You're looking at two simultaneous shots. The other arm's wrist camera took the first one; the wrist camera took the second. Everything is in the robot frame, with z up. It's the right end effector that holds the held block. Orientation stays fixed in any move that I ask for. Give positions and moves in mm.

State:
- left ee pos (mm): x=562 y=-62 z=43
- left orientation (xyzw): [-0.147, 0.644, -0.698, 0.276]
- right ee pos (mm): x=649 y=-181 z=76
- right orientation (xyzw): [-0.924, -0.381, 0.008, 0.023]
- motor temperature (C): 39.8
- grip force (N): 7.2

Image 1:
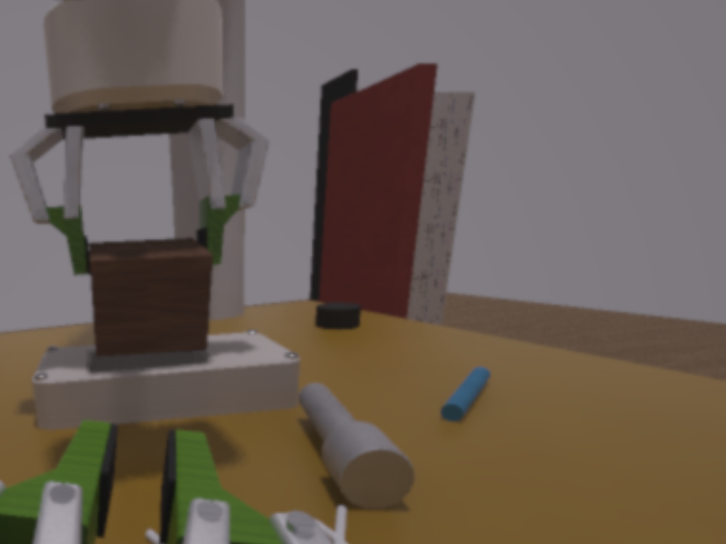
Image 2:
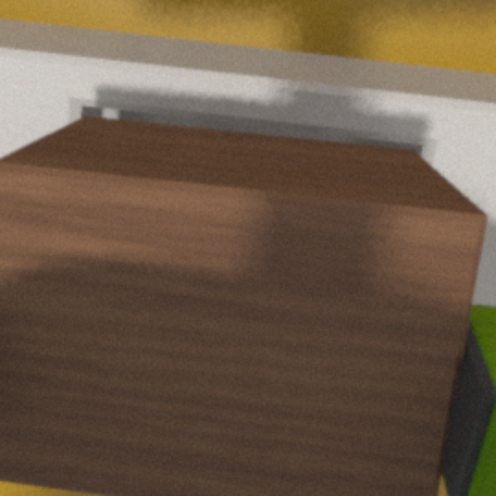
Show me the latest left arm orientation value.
[-0.147, 0.644, -0.698, 0.276]

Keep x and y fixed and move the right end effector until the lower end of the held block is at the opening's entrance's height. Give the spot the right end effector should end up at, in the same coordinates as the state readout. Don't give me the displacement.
x=649 y=-181 z=65

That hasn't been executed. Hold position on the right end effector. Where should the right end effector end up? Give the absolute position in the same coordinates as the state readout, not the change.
x=649 y=-181 z=76
